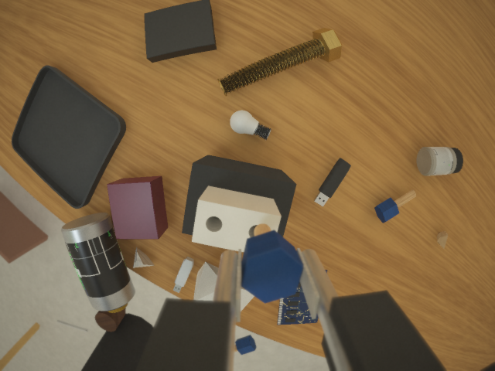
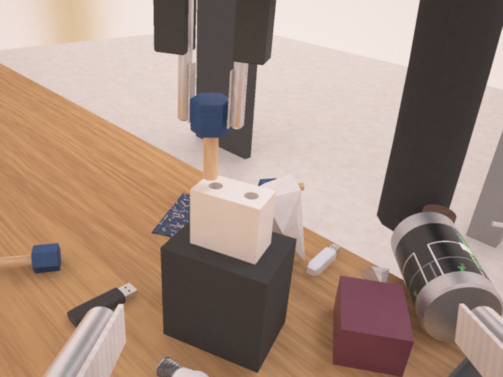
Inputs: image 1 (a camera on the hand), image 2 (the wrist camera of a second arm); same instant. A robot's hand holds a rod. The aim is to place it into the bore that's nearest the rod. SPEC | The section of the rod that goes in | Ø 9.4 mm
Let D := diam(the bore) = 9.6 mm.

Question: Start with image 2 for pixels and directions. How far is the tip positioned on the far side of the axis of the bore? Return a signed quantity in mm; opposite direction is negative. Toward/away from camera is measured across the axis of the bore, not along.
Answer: -2.7
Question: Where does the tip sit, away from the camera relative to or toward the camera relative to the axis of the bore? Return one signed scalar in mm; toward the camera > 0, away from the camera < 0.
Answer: 2.7
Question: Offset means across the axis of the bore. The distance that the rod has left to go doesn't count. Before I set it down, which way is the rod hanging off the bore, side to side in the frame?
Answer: Left
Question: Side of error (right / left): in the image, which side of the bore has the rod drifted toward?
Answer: Left
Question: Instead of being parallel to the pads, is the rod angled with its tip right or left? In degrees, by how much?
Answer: Right, 1°
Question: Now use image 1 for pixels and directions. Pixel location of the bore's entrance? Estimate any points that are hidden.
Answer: (256, 232)
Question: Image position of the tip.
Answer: (262, 231)
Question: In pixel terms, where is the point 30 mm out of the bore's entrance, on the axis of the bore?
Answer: (259, 255)
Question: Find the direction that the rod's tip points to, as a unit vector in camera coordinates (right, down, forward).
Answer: [-0.02, -0.15, 0.99]
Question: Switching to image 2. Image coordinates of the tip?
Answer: (210, 177)
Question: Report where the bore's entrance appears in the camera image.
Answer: (215, 185)
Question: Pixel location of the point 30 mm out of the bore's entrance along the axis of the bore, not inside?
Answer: (217, 143)
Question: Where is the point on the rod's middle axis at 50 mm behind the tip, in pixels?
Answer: (211, 101)
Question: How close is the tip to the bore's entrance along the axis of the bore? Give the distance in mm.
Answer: 7.6 mm
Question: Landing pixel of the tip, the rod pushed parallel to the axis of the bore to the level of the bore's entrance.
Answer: (210, 187)
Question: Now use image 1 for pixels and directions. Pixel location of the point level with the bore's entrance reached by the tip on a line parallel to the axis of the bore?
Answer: (261, 226)
